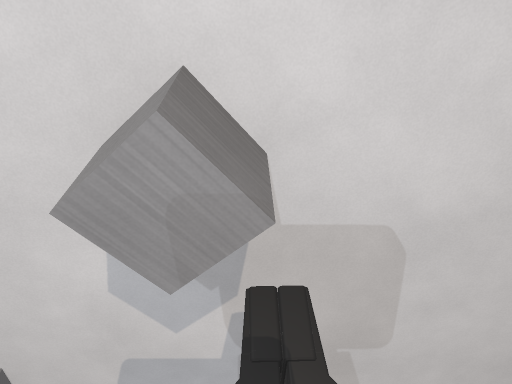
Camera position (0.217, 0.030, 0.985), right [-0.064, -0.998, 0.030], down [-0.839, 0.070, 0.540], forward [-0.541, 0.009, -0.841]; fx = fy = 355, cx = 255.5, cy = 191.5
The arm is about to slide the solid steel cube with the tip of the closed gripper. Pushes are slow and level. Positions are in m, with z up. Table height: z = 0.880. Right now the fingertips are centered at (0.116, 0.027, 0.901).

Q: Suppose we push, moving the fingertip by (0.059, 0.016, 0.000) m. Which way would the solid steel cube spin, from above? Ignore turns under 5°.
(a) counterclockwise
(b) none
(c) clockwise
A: a

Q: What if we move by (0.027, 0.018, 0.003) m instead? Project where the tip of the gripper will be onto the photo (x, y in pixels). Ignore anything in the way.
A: (214, 252)

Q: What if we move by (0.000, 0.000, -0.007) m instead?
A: (274, 285)
